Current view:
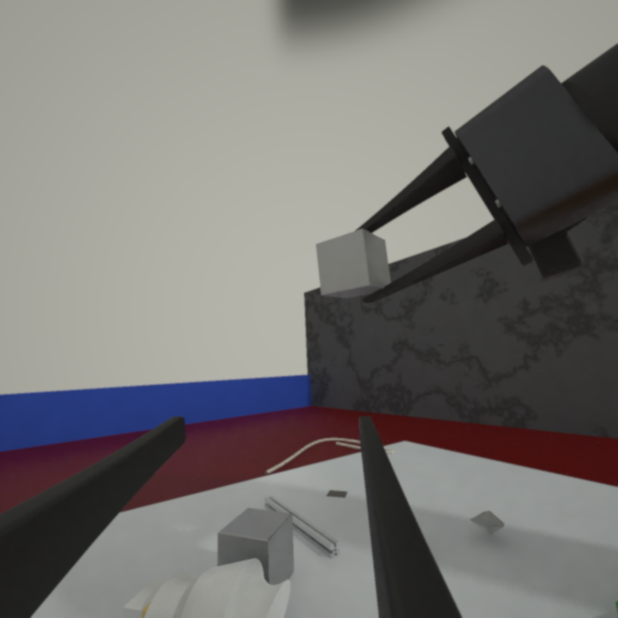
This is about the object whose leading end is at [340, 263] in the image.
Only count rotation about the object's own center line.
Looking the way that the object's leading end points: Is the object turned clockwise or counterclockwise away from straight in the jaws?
counterclockwise

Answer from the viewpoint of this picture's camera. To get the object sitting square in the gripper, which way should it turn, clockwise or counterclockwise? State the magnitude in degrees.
18° counterclockwise

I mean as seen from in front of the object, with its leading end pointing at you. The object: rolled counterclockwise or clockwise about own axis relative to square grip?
clockwise
